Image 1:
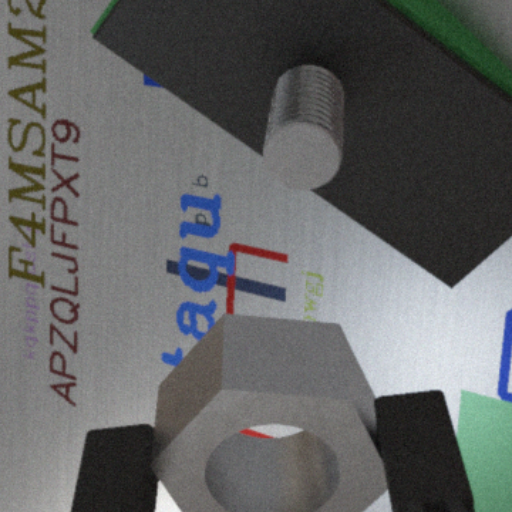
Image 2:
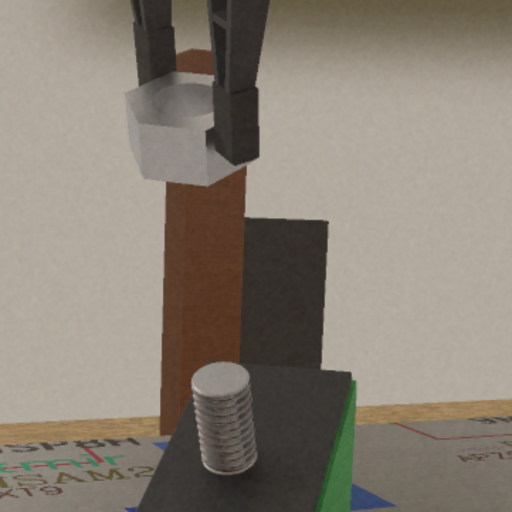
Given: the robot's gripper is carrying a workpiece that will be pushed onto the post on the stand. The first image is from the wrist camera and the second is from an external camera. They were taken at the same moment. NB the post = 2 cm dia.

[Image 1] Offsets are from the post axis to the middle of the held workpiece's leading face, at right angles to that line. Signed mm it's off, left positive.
1 mm
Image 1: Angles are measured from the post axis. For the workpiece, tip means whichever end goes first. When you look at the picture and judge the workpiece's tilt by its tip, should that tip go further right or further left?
The tip should go further right.
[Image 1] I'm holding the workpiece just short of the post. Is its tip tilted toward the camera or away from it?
Away from the camera.
